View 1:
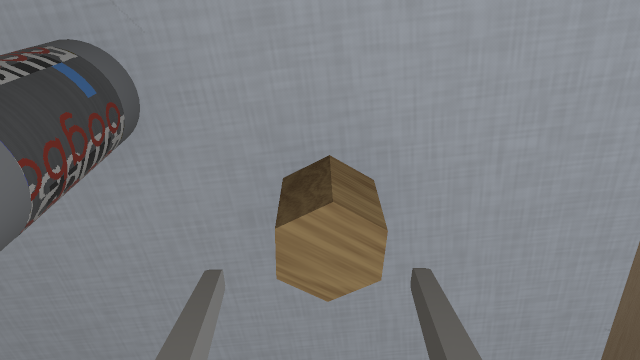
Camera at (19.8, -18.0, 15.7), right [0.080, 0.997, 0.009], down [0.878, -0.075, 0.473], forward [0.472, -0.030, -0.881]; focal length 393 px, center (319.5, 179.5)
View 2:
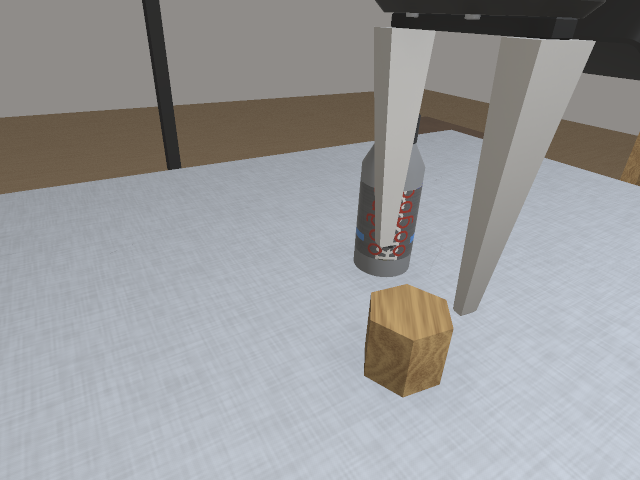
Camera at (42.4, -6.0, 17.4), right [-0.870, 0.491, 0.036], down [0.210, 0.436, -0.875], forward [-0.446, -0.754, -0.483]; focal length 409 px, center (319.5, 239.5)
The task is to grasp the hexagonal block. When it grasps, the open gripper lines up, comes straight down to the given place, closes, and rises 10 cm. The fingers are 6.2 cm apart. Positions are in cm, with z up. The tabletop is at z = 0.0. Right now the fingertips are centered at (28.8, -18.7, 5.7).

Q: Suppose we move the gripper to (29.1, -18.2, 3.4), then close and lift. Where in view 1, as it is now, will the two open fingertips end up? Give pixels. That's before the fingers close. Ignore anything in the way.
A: (252, 242) and (412, 241)

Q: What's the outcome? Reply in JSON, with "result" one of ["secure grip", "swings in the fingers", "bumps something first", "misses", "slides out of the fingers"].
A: {"result": "secure grip"}
